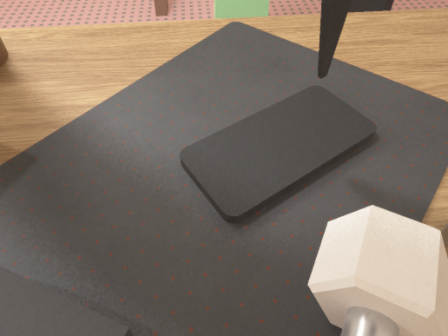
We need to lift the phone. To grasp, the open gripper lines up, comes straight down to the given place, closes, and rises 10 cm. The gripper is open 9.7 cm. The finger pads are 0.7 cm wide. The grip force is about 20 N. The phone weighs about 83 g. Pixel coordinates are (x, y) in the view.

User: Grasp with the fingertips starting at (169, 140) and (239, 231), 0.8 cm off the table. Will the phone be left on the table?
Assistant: Yes.
